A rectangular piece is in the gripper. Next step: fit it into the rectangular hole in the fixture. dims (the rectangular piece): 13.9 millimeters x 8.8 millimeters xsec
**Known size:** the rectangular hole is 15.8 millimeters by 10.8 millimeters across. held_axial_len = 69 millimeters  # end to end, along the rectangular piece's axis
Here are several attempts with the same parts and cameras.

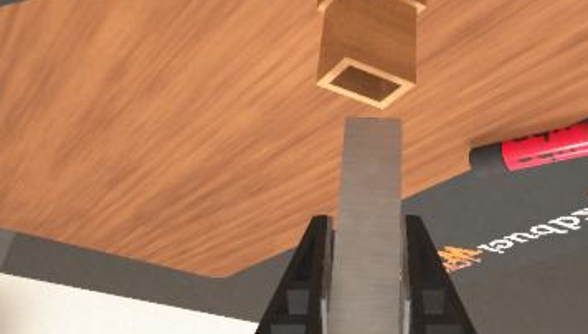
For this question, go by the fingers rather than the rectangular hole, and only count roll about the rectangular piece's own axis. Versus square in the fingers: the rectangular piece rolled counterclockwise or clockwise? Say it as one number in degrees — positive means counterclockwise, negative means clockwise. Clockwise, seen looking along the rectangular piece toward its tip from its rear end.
-0.1
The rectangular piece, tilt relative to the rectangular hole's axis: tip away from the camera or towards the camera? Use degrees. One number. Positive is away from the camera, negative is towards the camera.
0.1
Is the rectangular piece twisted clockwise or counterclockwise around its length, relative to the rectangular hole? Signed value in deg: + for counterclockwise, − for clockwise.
31.9
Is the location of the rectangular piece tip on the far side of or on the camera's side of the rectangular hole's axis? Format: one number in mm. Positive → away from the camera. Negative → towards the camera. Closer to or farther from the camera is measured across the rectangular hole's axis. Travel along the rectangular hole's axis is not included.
1.6
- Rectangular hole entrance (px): [365, 84]
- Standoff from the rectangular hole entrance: 10.5 mm

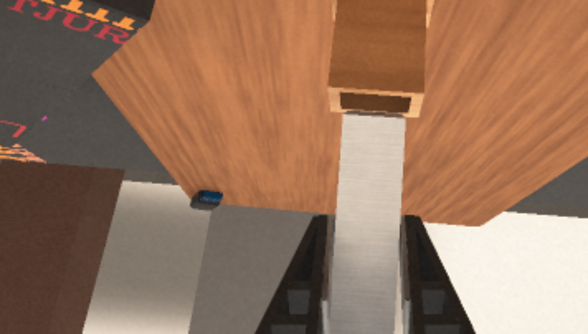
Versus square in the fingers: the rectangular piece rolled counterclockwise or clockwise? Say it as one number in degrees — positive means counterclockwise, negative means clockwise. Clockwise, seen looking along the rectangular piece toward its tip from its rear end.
1.6
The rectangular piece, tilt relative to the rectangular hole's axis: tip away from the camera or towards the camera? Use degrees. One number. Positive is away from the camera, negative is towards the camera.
-20.6
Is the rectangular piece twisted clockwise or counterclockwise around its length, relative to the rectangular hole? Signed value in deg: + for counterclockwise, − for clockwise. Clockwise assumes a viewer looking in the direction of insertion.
1.0
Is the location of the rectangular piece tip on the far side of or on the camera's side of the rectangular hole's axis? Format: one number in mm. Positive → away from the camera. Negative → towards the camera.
2.2
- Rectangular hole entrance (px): [375, 103]
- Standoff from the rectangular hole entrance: 1.4 mm

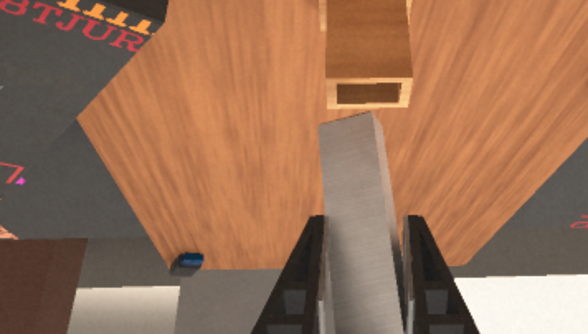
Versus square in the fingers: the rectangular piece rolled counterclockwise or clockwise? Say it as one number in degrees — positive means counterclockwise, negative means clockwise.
16.8
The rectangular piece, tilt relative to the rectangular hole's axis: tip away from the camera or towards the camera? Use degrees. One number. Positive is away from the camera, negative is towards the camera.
-0.2
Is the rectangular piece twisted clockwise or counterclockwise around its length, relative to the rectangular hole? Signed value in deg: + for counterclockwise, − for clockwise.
18.6
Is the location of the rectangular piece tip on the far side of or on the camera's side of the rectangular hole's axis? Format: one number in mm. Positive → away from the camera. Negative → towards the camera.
3.6
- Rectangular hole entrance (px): [368, 93]
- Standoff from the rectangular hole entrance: 6.0 mm

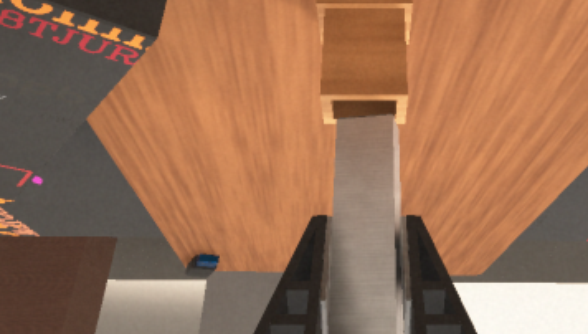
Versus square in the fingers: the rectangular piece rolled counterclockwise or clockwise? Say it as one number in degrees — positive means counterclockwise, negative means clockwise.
11.5
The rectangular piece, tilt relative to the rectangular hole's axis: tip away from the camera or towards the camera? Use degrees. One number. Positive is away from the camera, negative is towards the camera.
-0.2
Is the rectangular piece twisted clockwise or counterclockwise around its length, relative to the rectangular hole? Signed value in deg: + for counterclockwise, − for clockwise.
11.5
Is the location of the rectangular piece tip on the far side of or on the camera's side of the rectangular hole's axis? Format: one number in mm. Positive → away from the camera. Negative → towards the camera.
1.9
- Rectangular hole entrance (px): [364, 109]
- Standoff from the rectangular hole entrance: 2.3 mm
